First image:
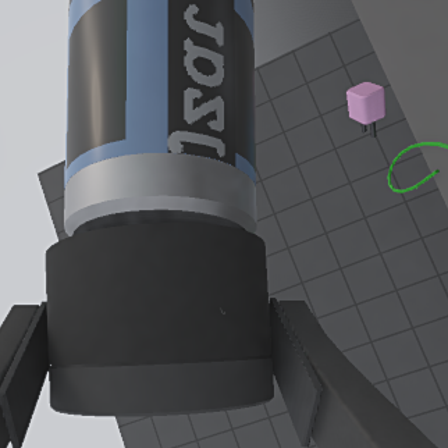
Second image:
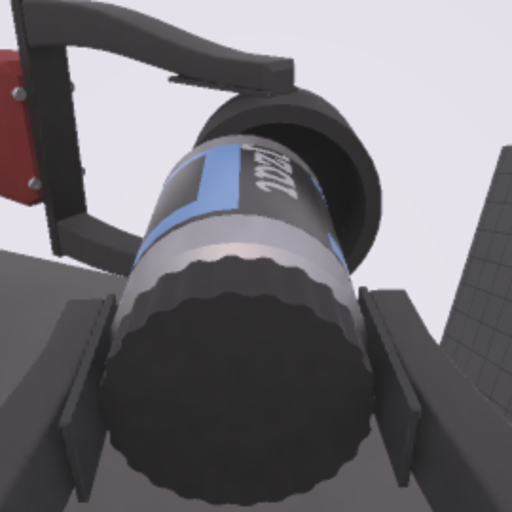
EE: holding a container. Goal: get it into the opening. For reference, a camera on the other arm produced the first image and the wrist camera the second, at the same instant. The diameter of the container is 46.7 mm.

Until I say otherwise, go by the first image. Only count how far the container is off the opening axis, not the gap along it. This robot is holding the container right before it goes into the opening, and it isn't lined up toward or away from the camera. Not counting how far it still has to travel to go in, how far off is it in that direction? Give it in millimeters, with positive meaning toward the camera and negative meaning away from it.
+10.4 mm
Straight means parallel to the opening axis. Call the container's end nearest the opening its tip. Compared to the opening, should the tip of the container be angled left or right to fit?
Right.
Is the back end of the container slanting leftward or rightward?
It slants rightward.
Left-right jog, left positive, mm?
1.4 mm
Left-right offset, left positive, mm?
-1.4 mm
